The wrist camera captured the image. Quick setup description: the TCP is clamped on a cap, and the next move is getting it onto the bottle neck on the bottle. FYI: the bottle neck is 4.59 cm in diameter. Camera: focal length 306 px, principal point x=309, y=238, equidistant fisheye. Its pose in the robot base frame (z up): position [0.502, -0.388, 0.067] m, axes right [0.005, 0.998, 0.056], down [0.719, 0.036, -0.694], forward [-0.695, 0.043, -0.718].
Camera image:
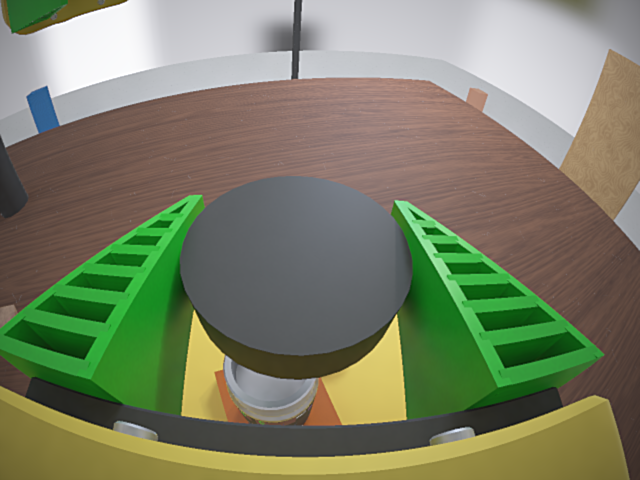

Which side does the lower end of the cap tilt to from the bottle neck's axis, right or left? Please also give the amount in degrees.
Left, 0.3 deg
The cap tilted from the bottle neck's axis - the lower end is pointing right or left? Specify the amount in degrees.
Left, 0.3 deg
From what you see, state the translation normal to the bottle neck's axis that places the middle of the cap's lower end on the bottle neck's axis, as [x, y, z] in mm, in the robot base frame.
[-7.5, -11.0, 0.0]
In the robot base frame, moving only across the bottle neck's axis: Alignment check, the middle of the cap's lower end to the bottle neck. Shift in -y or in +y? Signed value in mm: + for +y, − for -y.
-11.0
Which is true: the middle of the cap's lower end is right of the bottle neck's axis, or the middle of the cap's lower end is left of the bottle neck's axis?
Right
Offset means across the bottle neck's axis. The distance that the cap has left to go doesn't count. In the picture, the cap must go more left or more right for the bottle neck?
More left
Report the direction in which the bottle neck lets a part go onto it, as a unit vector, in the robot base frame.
[0.00, 0.00, -1.00]
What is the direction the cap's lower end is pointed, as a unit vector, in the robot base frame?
[0.00, -0.01, -1.00]
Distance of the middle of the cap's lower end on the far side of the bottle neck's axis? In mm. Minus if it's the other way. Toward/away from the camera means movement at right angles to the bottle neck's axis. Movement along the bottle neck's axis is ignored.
-8.7
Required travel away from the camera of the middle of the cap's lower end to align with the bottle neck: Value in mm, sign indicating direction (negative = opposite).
8.7
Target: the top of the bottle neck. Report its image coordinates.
x=269, y=364
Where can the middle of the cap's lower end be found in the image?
x=295, y=281
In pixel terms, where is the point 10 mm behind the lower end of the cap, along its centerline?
x=296, y=255
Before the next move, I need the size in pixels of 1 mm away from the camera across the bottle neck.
1.9
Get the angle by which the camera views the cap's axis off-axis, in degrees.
35.9 deg
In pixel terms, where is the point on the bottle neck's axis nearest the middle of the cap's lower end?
x=254, y=257
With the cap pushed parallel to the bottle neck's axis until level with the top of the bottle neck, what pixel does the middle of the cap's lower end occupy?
x=292, y=379
